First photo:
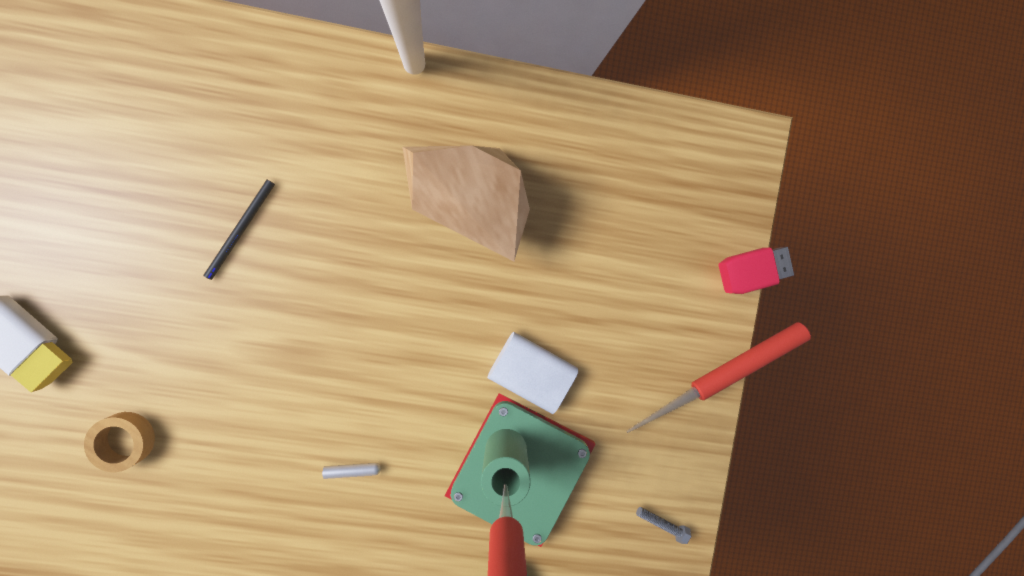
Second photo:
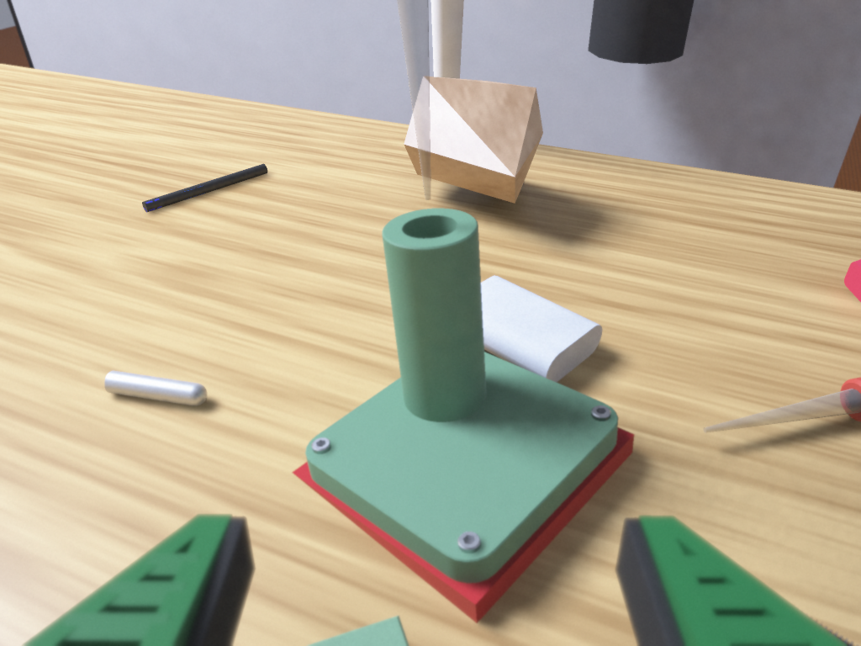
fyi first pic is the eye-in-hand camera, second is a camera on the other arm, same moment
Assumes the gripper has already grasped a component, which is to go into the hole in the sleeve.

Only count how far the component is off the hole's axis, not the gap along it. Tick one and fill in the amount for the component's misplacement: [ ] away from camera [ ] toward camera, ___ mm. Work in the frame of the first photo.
Toward camera, 0.8 mm
